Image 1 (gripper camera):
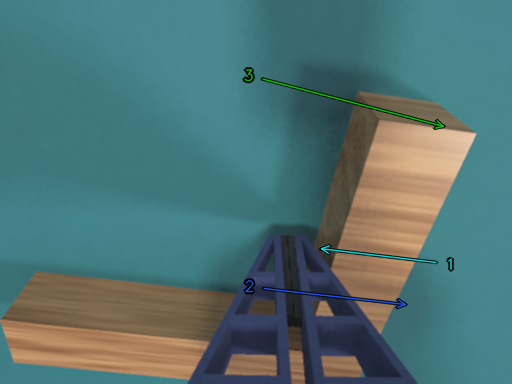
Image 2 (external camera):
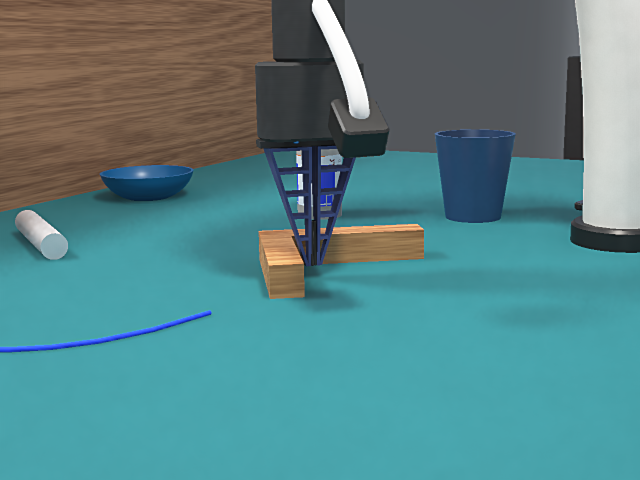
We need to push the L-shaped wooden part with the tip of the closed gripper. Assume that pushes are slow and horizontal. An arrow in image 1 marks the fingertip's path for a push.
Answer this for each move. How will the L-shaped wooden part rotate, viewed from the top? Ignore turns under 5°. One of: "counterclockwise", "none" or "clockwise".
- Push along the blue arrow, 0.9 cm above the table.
none
